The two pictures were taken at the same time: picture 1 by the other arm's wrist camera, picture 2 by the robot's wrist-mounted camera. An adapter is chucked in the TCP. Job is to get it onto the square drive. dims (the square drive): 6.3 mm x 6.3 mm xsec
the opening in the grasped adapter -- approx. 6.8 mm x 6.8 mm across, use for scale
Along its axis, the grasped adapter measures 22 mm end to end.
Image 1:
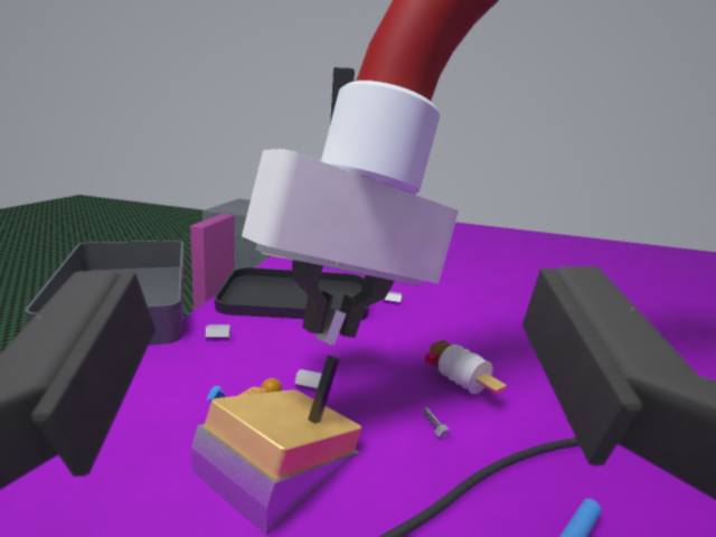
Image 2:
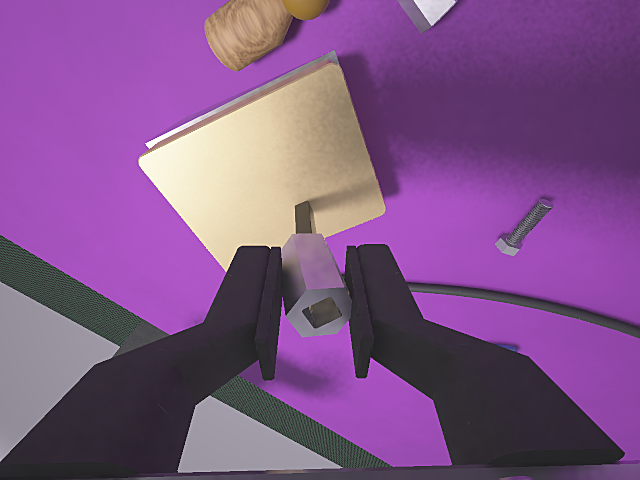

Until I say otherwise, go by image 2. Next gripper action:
Swing the adapter's back end 7 degrees to the left and 3 degrees away from the viewer, pivoting on its leading end. Move the adapter 1 mm to the right and 13 mm away from the viewer. Then slide it straight on.
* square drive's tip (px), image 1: (333, 356)
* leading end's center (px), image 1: (325, 341)
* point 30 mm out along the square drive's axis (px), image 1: (347, 311)
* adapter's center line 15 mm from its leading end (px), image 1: (333, 320)
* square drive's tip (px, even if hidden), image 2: (310, 275)
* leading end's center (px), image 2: (305, 254)
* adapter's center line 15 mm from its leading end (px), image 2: (315, 290)
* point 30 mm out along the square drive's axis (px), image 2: (318, 363)
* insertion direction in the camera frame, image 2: [-0.09, -0.57, 0.82]
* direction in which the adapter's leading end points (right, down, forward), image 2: [-0.21, -0.51, 0.83]
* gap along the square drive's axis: 6 mm
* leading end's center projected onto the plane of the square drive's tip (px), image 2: (304, 242)
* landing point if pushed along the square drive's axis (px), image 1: (322, 349)
